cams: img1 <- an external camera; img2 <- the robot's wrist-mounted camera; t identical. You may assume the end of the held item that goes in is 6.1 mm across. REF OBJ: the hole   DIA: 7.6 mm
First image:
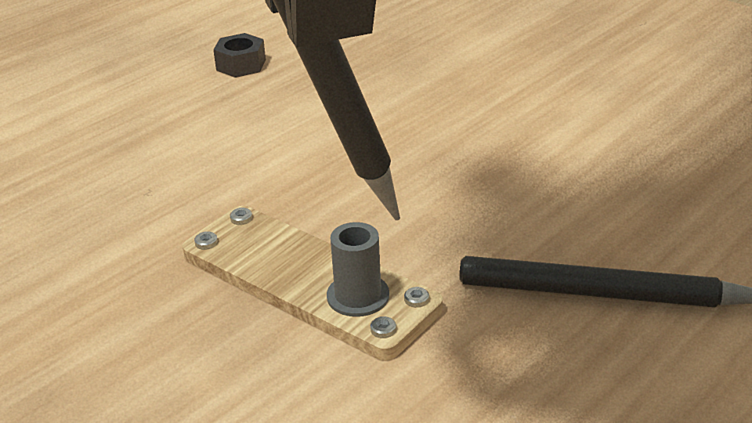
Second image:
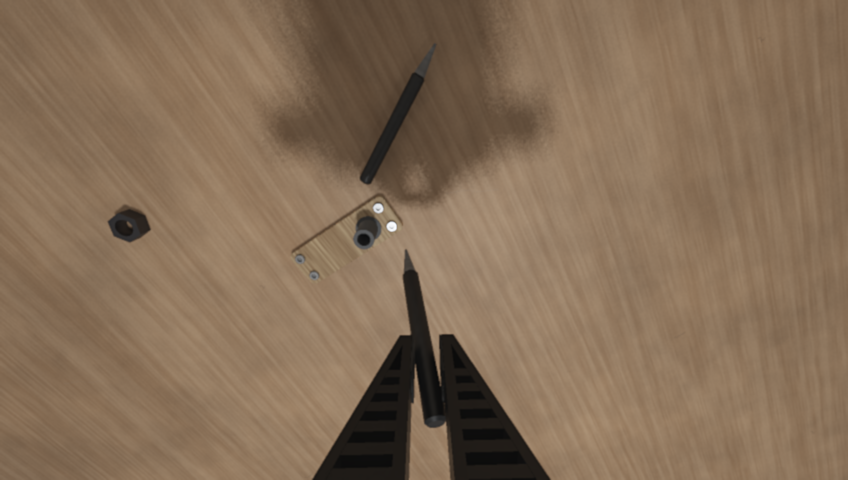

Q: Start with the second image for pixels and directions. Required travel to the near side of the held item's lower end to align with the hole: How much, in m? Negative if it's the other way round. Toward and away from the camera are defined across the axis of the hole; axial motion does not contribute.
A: -0.0095
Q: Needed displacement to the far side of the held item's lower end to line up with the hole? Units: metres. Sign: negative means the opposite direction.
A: 0.0095
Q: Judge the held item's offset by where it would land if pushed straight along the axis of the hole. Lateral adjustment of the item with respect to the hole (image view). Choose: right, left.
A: Left
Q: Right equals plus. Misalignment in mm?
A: 22.3 mm
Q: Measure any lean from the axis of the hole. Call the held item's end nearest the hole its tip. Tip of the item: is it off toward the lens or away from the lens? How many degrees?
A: Toward the lens, 16°
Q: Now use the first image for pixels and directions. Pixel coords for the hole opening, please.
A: (354, 236)
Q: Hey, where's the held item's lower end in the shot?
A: (397, 218)
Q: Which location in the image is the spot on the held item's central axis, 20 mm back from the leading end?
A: (368, 156)
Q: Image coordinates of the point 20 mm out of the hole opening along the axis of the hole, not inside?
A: (350, 165)
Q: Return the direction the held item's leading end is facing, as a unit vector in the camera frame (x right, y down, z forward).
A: [0.29, 0.61, 0.74]
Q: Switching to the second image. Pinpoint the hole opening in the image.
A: (363, 239)
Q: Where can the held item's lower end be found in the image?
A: (405, 250)
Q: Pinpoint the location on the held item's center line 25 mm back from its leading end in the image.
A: (412, 288)
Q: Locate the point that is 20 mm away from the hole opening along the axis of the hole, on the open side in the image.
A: (357, 254)
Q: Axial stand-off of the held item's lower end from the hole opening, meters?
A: 0.0207 m
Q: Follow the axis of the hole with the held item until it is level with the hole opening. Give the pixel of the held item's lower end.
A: (407, 235)
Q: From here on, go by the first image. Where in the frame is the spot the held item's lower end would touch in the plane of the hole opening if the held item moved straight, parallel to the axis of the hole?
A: (399, 294)
